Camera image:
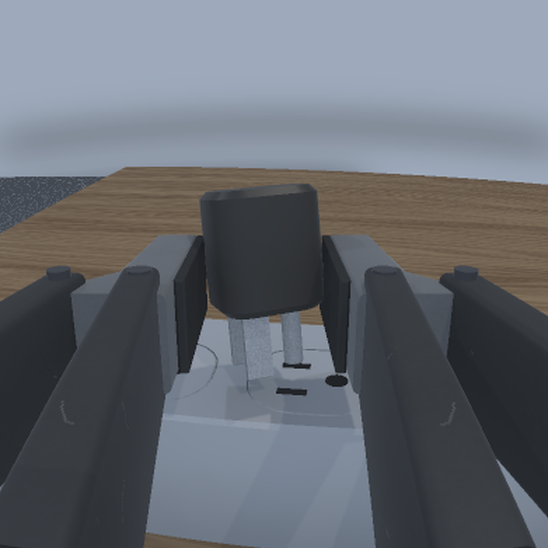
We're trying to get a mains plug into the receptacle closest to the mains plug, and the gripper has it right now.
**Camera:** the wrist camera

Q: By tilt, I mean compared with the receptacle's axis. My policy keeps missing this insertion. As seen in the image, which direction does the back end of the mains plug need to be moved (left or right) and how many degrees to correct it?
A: Right, 5 degrees
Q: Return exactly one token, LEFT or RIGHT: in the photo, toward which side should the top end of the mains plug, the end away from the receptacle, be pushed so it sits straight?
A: RIGHT
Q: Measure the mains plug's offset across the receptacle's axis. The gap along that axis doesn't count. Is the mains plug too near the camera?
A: Yes
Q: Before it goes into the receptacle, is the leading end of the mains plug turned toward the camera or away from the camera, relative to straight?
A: toward
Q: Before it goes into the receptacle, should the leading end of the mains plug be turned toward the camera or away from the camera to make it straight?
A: away
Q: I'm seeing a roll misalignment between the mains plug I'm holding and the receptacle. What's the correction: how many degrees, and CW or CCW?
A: 28° CW
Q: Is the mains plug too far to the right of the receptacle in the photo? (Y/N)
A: N
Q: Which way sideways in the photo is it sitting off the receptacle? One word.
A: left
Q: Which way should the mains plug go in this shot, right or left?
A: It should go right.
